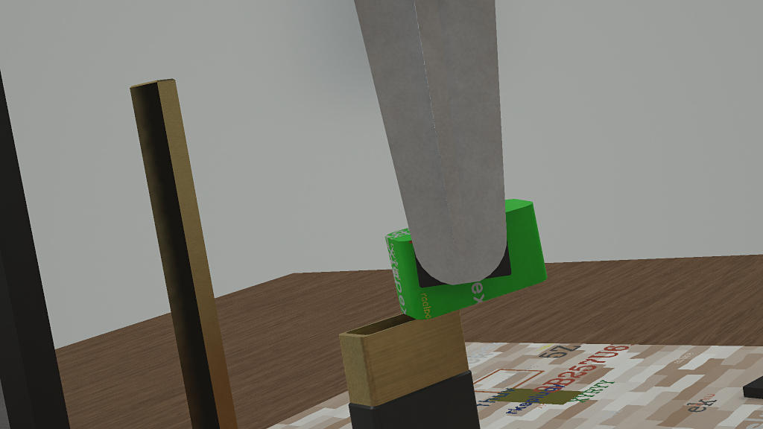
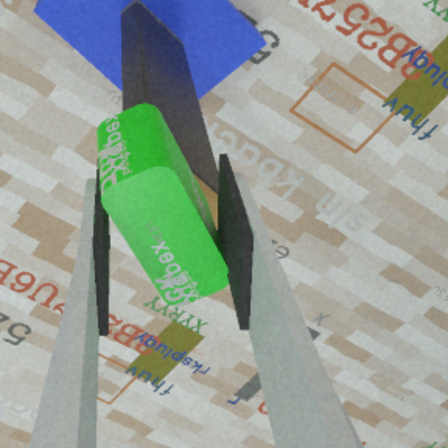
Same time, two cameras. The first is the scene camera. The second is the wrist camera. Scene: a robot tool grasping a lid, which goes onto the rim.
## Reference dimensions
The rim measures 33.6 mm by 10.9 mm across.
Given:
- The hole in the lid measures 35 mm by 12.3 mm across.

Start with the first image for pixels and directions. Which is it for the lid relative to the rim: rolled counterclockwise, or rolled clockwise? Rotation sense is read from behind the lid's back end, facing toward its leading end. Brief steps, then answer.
Across its leading end, its midline runs from (408, 316) to (538, 274)
Matched to the rim, that would run from (422, 319) to (523, 272)
So it's rolled about 19° clockwise
So: Clockwise
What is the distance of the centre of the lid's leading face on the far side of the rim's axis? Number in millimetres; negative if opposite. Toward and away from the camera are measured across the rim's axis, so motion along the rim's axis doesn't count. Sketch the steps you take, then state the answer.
The first image: leading end at (475, 295), rim at (400, 319)
The second image: leading end at (154, 169), rim at (183, 227)
Let g be the gap along the axis, d the offset away from the first image's camera, and s the offset to the right in the first image
s ≈ 20.1 mm
In the first image it looks 3.1 mm out along the axis: 0.98 g + 0.19 d - 0.01 s = 3.1
In the second image it looks -4.7 mm across the axis (right is positive): -0.99 d + 0.11 s = -4.7
Solving: g = 2.0 mm, d = 7.0 mm
So: 7.0
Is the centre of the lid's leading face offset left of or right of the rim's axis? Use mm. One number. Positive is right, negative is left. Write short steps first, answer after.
Leading end at (475, 295), rim at (400, 319)
Gap along the axis ≈ 1.9 mm
Pushed straight on, it lands at (476, 302)
Its miss has a component of 77.7 px right
Scale that way ≈ 3.87 px/mm
Offset = 77.7 / 3.87 = 20.1 mm
So: 20.1
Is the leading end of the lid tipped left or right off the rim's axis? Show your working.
Leading end at (475, 295)
10 mm back along its center line: (467, 258)
If it were straight, that would be at (469, 257)
The difference has a component of 2.0 px left
At about 3.86 px/mm, that's 2.0 / 3.86 = 0.5 mm
Its back end leans asin(0.5 / 10) = 3° that way, so its leading end points right
So: Right
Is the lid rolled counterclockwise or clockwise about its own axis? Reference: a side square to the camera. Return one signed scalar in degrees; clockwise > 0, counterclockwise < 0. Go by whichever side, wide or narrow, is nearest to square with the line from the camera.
-24
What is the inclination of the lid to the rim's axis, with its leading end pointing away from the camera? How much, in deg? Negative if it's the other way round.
5
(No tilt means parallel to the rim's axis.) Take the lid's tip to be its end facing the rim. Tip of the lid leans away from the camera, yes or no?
Yes
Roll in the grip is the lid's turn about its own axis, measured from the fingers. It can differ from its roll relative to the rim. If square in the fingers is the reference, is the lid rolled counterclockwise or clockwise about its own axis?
Counterclockwise
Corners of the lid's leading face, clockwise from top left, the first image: (397, 311), (523, 270), (553, 278), (421, 322)
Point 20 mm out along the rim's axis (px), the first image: (387, 242)
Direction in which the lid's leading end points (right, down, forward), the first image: [0.21, 0.96, 0.18]
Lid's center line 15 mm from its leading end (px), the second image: (165, 218)
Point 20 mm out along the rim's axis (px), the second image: (194, 298)
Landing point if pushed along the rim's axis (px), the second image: (154, 164)
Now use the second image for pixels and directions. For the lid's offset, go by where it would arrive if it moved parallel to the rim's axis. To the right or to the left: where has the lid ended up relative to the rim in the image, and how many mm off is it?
To the left, 5.2 mm
